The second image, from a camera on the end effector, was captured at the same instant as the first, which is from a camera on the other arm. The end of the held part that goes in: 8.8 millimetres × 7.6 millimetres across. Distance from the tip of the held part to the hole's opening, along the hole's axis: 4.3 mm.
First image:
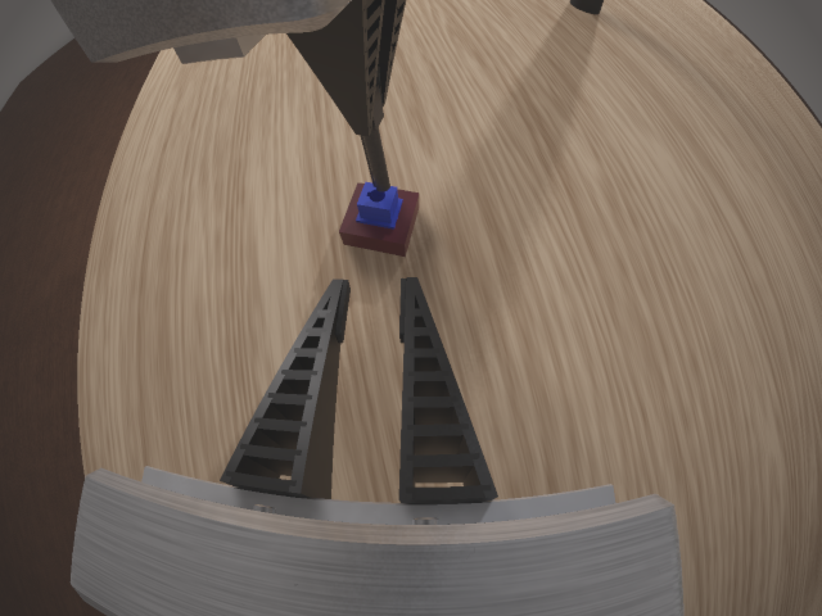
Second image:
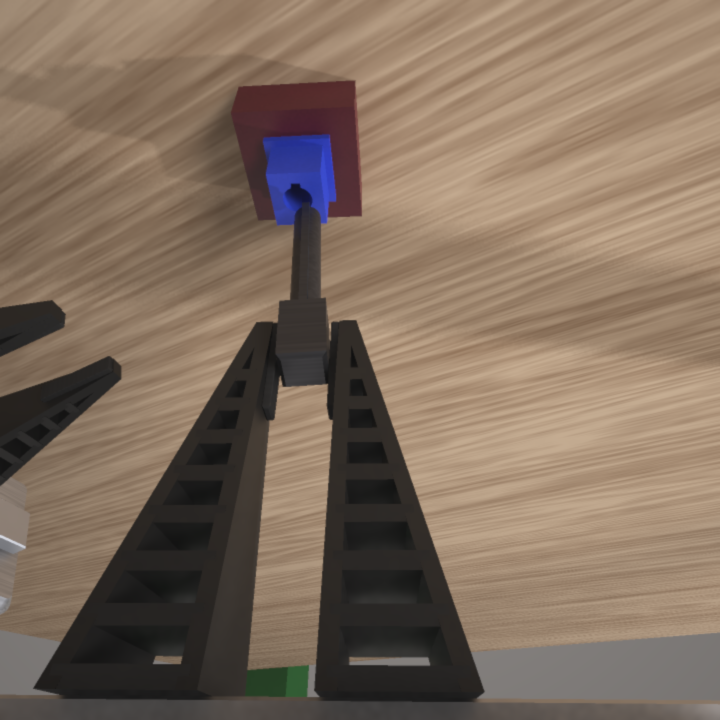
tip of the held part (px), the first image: (383, 187)
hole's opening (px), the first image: (377, 195)
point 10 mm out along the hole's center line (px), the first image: (375, 183)
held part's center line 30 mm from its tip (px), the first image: (373, 143)
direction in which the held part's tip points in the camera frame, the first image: [0.09, 0.40, 0.91]
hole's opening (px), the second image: (297, 199)
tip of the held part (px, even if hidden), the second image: (307, 217)
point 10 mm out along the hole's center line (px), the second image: (294, 221)
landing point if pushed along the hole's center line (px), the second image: (308, 207)
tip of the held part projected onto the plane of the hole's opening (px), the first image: (384, 192)
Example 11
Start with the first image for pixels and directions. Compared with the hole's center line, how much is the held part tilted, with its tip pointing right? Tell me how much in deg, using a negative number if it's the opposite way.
4
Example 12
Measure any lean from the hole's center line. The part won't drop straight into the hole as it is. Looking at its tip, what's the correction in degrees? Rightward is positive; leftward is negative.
-4°
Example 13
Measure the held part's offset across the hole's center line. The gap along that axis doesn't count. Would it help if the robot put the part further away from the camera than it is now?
No
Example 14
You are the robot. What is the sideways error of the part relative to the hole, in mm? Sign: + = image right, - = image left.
+3.7 mm
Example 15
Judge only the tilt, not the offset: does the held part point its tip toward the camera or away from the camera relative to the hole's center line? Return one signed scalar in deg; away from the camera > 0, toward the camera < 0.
-6
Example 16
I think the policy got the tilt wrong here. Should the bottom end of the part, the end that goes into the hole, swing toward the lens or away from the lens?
away
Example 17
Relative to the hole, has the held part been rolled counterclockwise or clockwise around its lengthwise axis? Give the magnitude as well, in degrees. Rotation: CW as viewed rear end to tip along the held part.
clockwise, 1°
